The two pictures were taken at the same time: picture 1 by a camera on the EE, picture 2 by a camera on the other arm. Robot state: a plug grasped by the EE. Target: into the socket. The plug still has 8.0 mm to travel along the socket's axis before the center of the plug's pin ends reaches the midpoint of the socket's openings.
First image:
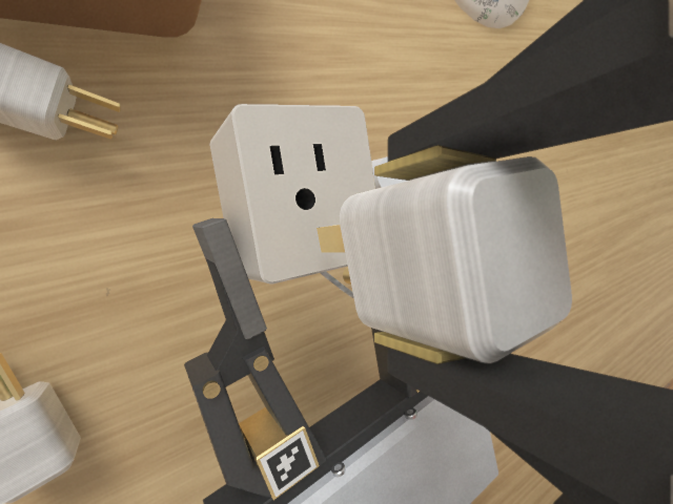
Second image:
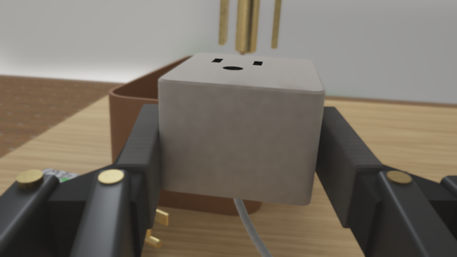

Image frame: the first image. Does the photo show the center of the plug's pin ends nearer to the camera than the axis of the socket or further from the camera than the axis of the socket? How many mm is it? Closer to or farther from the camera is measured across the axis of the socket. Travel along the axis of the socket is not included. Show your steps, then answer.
The first image: tip at (345, 253), socket at (302, 177)
The second image: tip at (246, 48), socket at (235, 64)
Let g be the gap along the axis, d the offset away from the first image's camera, and s the offset downward in the first image
s ≈ 22.2 mm
In the first image it looks 2.4 mm out along the axis: 0.44 g + 0.87 d - 0.22 s = 2.4
In the second image it looks 3.9 mm out along the axis: 0.98 g - 0.01 d - 0.18 s = 3.9
Solving: g = 8.1 mm, d = 4.3 mm
Final answer: Further, 4.3 mm

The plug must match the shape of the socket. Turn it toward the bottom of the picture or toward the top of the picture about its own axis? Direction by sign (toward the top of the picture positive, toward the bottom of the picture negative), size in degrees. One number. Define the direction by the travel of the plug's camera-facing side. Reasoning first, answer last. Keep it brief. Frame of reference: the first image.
Across its tip, its midline runs from (339, 223) to (351, 283)
Matched to the socket, that would run from (340, 223) to (350, 283)
So it's rolled about 2° toward the bottom of the picture
Final answer: 2

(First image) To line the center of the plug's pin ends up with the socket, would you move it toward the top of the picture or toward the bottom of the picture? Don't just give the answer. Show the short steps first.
Tip at (345, 253), socket at (302, 177)
Gap along the axis ≈ 8.0 mm
Pushed straight in, it lands at (331, 253)
Its miss has a component of 80.0 px toward the bottom of the picture
Scale that way ≈ 3.61 px/mm
Offset = 80.0 / 3.61 = 22.2 mm
Final answer: Up

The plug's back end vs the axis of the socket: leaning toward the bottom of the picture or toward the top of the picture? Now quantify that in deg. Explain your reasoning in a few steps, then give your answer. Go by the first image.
Tip at (345, 253)
50 mm back along its center line: (522, 255)
If it were straight, that would be at (520, 255)
The difference has a component of 0.1 px toward the top of the picture
At about 6.75 px/mm, that's 0.1 / 6.75 = 0.0 mm
Its back end leans asin(0.0 / 50) = 0° that way
Final answer: 0°
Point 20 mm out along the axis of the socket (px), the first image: (338, 161)
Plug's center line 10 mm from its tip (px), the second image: (250, 4)
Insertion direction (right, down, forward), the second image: [-0.04, 0.94, 0.34]
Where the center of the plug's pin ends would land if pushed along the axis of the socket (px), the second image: (244, 81)

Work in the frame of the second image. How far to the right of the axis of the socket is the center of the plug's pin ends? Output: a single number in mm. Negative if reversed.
2.8

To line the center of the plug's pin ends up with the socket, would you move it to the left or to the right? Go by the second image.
Left
